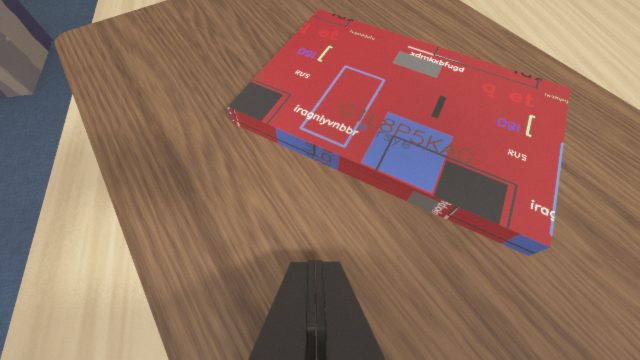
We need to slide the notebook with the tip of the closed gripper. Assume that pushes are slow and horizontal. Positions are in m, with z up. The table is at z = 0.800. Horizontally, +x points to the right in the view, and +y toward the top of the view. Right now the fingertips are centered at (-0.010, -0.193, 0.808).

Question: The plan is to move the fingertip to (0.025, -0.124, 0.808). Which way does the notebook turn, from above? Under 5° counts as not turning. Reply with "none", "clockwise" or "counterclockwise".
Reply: none

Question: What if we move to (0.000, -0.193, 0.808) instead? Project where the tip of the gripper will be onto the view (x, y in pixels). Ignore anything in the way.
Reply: (343, 275)
